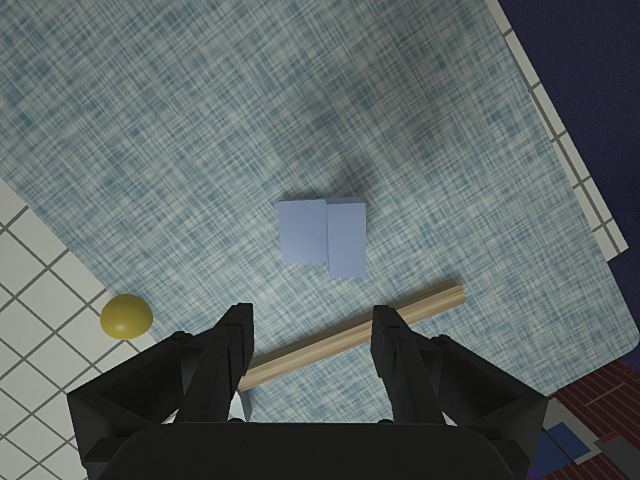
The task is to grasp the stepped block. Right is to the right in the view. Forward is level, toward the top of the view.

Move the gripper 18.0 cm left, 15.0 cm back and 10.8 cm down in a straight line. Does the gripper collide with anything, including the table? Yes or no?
No
